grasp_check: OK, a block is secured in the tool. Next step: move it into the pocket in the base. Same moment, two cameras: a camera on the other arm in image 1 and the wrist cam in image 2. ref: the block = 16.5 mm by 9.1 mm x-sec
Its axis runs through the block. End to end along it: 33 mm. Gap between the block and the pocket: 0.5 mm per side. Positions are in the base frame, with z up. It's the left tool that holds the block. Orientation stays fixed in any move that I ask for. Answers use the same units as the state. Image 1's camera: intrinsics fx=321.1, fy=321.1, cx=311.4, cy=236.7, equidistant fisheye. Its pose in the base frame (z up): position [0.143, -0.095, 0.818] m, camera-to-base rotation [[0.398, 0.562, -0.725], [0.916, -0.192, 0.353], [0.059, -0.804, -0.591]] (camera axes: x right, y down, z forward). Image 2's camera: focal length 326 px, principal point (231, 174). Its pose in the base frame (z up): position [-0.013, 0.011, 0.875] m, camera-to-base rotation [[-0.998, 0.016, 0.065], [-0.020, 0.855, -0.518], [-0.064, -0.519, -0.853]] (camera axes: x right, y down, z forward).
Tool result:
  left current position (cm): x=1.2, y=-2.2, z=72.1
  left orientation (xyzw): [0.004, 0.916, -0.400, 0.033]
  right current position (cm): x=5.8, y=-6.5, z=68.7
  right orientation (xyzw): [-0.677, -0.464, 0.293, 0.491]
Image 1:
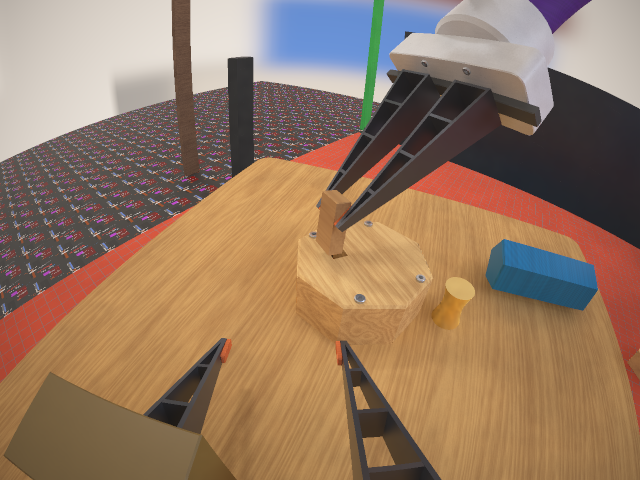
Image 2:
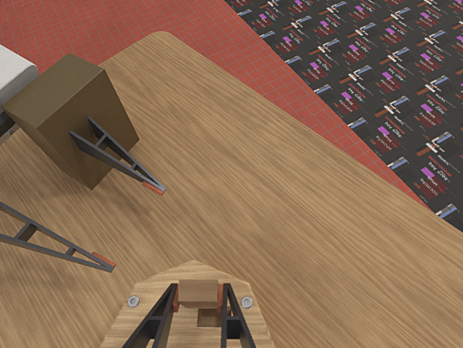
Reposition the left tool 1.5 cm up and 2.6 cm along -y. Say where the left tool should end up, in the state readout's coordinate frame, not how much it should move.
x=1.2, y=-4.8, z=73.6
